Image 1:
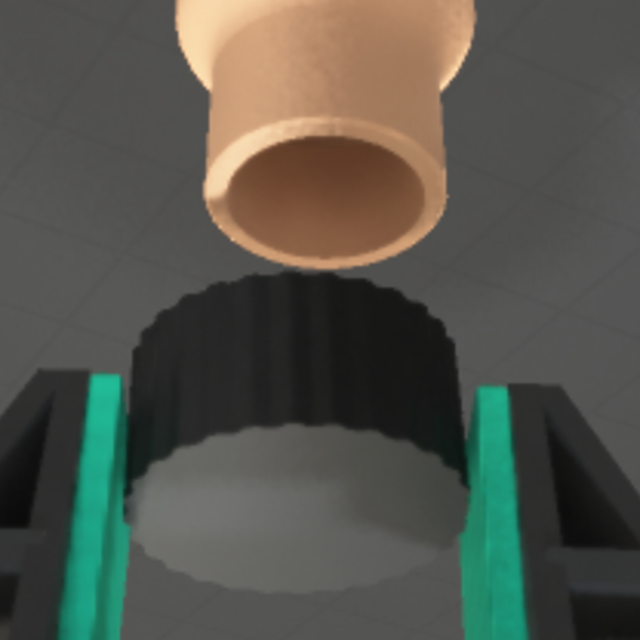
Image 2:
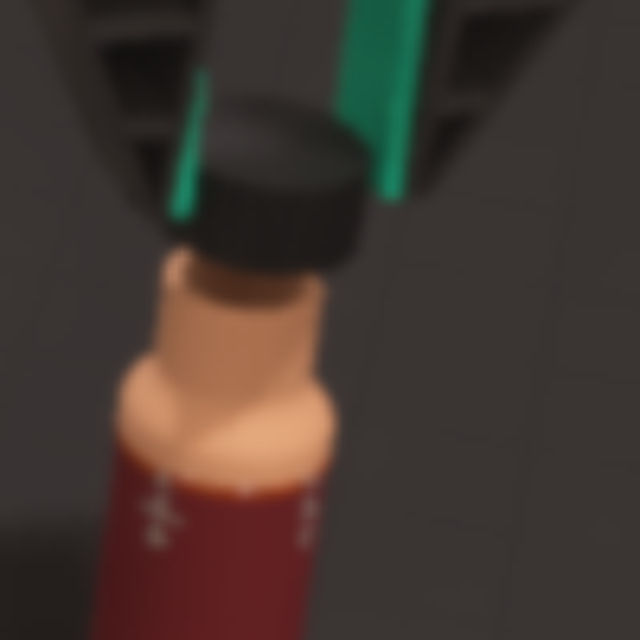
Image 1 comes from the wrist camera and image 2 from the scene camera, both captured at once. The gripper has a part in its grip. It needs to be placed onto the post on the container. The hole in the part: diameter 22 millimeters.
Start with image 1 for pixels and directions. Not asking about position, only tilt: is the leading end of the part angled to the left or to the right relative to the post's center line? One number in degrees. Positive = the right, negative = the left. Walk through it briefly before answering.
Leading end at [294, 366]
10 mm back along its center line: [296, 482]
If it were straight, that would be at [292, 483]
The difference has a component of 4.3 px to the right
At about 13.26 px/mm, that's 4.3 / 13.26 = 0.3 mm
Its tail end leans asin(0.3 / 10) = 2° that way, so its leading end points to the left
So: -2
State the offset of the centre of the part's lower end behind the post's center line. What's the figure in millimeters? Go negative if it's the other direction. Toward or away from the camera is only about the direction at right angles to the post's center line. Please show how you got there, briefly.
Image 1: leading end at [294, 366], post at [325, 199]
Image 2: leading end at [255, 227], post at [243, 279]
Let g be the gap along the axis, d the offset away from image 1's camera, and s the offset to the right in image 1
s ≈ -2.5 mm
In image 1 it looks 13.1 mm out along the axis: 0.79 g + 0.61 d + 0.01 s = 13.1
In image 2 it looks 6.8 mm out along the axis: 0.87 g - 0.44 d + 0.22 s = 6.8
Solving: g = 11.7 mm, d = 6.4 mm
So: 6.4
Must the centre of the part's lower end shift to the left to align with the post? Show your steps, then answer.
Leading end at [294, 366], post at [325, 199]
Gap along the axis ≈ 11.6 mm
Pushed straight on, it lands at [295, 246]
Its miss has a component of 29.5 px to the left
Scale that way ≈ 11.95 px/mm
Offset = 29.5 / 11.95 = 2.5 mm
So: no
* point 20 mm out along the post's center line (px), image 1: [326, 419]
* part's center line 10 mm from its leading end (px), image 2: [267, 159]
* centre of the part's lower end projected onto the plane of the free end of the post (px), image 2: [245, 305]
